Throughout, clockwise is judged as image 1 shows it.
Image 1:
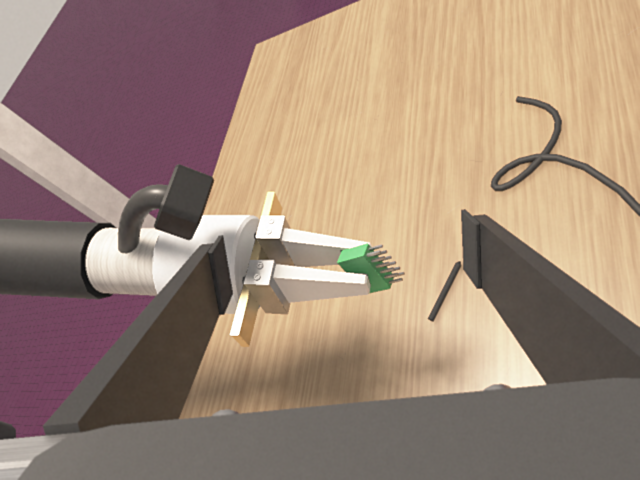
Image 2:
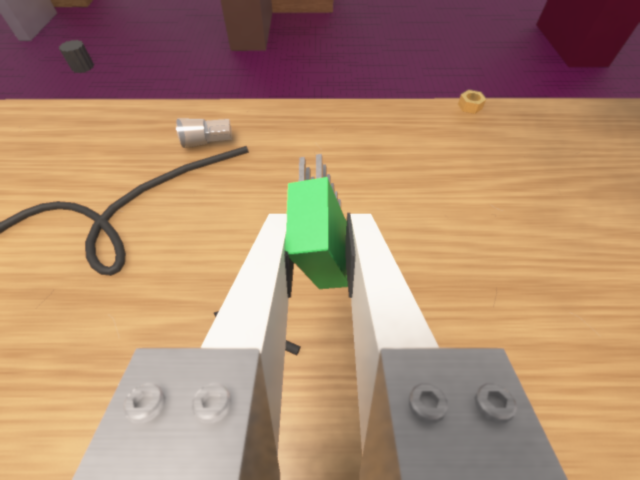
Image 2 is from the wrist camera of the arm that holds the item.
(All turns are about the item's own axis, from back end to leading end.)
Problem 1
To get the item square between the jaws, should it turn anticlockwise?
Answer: yes
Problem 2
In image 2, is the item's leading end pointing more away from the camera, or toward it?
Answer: away
